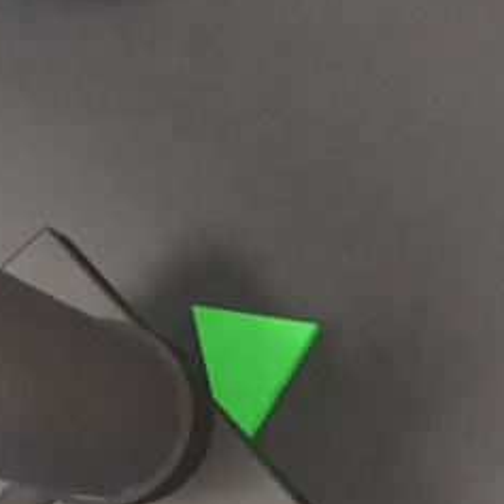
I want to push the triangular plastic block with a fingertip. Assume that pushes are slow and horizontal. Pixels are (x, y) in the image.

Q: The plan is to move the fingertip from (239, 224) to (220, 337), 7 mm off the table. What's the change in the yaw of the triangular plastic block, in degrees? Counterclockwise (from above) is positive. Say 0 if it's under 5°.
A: 21
